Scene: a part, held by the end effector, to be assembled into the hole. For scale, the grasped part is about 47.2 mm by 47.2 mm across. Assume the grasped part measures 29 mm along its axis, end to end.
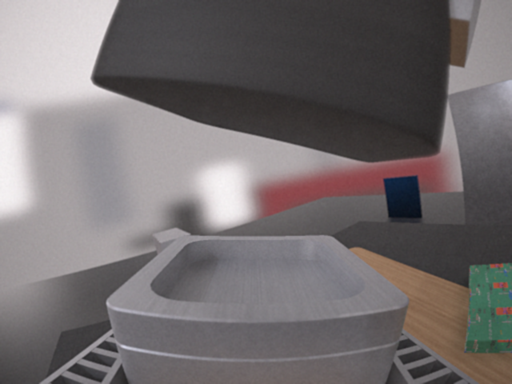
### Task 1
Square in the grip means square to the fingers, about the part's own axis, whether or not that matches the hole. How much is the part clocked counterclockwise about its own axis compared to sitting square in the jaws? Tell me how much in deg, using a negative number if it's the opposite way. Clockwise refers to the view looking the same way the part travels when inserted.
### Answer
27
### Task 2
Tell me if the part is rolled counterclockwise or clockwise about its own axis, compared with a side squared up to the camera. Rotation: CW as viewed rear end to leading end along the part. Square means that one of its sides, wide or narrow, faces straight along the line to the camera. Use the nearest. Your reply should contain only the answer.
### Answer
clockwise
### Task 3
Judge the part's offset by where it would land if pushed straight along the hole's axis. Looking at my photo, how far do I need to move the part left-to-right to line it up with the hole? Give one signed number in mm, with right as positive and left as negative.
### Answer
-1.8 mm
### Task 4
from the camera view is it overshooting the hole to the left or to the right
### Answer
to the right
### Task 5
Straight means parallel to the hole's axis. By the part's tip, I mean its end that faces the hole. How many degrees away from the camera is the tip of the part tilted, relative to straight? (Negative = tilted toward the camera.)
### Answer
4°
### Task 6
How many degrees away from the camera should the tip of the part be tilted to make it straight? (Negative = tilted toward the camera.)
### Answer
-4°
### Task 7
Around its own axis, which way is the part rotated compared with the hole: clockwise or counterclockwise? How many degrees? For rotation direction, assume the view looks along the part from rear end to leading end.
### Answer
clockwise, 13°
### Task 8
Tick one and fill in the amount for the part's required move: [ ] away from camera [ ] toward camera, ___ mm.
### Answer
Away from camera, 23.7 mm
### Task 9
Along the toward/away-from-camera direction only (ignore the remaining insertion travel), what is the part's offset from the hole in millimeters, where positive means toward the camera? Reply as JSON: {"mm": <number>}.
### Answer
{"mm": 23.7}
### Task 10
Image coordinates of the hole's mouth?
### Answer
(257, 261)
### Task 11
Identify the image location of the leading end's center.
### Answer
(265, 127)
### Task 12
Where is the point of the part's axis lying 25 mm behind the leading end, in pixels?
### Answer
(294, 11)
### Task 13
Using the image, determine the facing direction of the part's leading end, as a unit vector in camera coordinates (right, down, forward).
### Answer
[-0.23, 0.96, 0.13]
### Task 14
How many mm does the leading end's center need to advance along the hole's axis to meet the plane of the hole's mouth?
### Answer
32.8 mm
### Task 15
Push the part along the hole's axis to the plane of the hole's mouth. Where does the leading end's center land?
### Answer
(264, 301)
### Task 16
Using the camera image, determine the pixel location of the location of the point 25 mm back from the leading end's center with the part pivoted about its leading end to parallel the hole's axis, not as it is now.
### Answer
(264, 12)
